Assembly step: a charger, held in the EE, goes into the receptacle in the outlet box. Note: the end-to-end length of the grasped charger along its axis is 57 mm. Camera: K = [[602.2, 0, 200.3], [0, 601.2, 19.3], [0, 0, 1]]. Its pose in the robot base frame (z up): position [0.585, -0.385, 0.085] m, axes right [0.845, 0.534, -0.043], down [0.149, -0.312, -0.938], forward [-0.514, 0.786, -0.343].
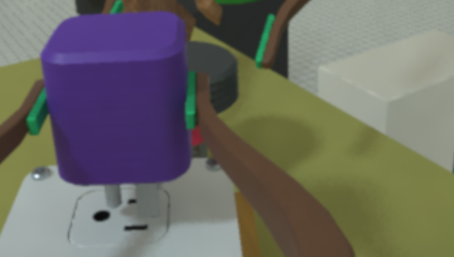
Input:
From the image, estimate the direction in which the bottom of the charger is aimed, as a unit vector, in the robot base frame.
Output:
[0.00, 0.01, -1.00]
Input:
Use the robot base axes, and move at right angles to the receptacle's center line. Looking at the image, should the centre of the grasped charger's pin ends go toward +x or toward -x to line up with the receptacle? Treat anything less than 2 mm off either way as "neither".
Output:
-x
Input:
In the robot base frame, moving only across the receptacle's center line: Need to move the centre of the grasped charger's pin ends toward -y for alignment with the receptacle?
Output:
yes
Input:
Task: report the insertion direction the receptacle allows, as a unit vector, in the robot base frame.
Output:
[0.00, 0.00, -1.00]
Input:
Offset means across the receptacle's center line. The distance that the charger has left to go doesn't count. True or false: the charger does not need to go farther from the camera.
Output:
False
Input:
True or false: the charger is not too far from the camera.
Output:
True
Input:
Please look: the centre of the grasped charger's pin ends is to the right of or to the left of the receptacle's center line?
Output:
right
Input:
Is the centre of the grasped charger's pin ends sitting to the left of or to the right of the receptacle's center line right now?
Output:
right
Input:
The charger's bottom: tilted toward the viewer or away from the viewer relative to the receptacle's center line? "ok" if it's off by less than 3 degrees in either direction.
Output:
ok
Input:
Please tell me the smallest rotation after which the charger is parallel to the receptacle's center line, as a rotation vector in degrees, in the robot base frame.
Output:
[-1, 0, 0]
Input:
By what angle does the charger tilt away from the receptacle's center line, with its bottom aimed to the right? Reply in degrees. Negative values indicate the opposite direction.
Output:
0
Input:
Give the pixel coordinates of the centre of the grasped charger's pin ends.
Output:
(133, 203)
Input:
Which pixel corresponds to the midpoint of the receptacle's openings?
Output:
(120, 214)
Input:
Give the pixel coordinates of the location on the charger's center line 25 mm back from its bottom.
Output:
(126, 132)
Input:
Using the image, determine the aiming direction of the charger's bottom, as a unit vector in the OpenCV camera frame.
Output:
[0.05, 0.93, 0.36]
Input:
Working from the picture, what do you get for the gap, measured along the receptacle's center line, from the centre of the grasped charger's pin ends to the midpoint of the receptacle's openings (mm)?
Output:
5
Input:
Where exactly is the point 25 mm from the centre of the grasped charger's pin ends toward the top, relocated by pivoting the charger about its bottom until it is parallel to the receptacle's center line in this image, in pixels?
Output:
(126, 131)
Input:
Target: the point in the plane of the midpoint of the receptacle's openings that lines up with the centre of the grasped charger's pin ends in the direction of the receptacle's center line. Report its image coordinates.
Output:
(135, 215)
